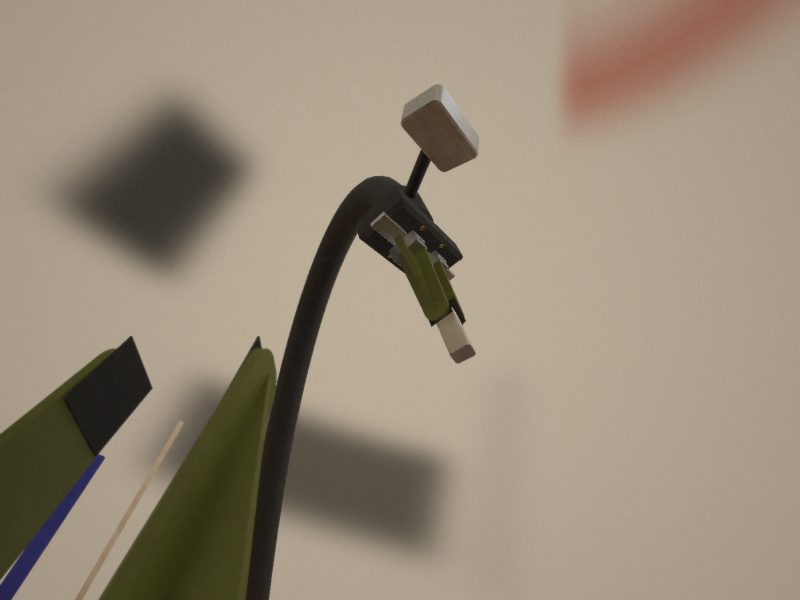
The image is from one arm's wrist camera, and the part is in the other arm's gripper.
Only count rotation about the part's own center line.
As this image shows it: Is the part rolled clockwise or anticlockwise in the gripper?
clockwise
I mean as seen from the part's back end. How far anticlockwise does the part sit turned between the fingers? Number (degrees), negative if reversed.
13
